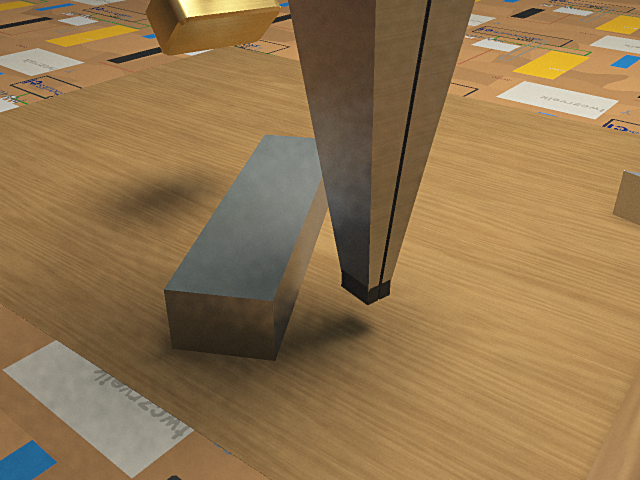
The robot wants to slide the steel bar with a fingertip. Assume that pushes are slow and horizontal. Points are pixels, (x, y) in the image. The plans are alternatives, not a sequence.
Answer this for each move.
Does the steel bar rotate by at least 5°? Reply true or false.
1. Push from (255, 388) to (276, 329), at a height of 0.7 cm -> false
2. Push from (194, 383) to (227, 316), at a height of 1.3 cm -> false
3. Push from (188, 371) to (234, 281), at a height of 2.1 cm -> false
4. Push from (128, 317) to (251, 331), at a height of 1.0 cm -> true
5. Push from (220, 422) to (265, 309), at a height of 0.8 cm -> false
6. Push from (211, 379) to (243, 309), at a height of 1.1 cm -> false
